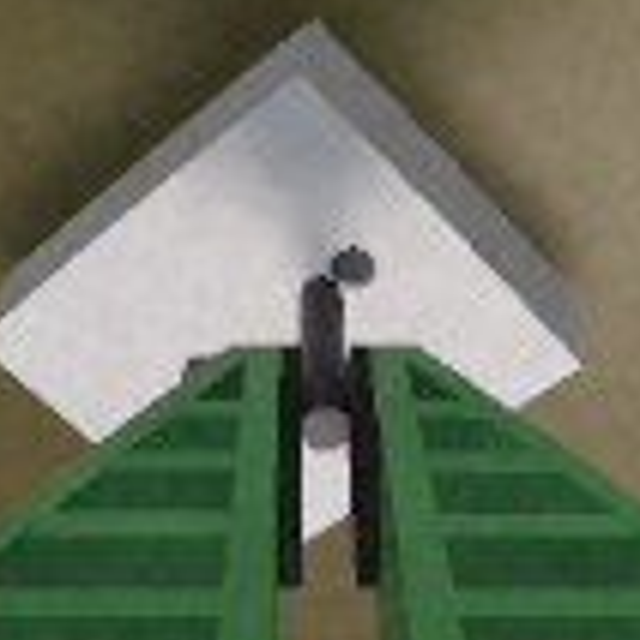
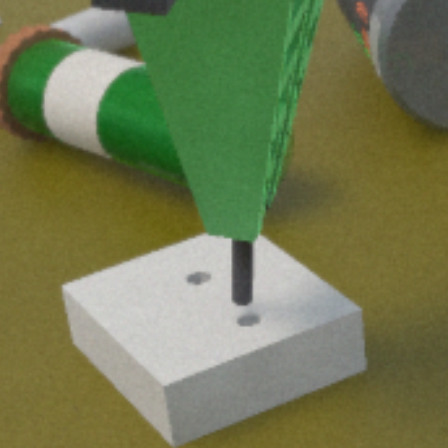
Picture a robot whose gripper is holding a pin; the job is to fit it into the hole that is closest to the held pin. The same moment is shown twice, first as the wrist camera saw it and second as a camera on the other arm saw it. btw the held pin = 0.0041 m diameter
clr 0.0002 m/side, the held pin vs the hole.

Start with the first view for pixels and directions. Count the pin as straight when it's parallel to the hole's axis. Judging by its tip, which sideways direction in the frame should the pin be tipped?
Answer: Right

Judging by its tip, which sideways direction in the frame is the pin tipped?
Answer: Left

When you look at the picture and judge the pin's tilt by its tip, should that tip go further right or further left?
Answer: The tip should go further right.

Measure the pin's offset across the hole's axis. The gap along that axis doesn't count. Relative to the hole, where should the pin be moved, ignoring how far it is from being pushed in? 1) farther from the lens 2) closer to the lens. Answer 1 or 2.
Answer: 2

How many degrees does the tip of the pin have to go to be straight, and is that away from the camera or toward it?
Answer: 9.6°, toward the camera

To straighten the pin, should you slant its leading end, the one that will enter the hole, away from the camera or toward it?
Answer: toward

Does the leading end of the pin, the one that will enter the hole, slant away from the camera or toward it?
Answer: away

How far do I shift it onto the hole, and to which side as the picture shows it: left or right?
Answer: 2.7 mm to the right
